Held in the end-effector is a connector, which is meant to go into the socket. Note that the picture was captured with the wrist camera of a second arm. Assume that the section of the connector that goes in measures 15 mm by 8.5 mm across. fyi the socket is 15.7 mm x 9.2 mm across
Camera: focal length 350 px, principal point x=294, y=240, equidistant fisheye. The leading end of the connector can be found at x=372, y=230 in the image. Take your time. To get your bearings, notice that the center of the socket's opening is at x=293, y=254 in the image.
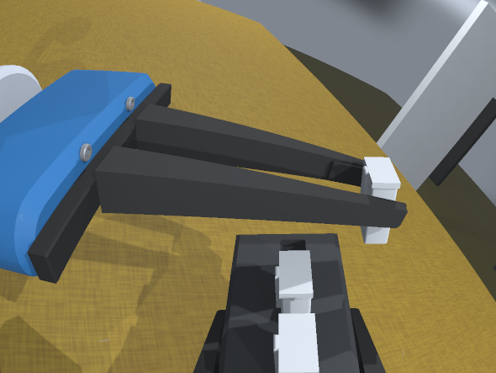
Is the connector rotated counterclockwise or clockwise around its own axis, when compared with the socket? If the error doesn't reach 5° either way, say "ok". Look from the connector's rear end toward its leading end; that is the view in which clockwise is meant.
ok
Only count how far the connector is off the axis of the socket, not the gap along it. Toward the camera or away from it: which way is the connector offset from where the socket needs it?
Away
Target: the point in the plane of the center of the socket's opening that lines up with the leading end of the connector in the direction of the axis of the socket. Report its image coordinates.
x=370, y=241
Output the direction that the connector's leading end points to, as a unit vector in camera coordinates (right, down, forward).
[0.02, 0.74, 0.67]
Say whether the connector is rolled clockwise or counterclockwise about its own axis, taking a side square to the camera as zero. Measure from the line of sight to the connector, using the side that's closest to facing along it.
counterclockwise
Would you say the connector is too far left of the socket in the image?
No
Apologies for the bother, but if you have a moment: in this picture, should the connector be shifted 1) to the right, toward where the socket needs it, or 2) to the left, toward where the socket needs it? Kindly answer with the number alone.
2
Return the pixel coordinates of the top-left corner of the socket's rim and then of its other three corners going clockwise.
x=280, y=239, x=305, y=239, x=307, y=269, x=280, y=270
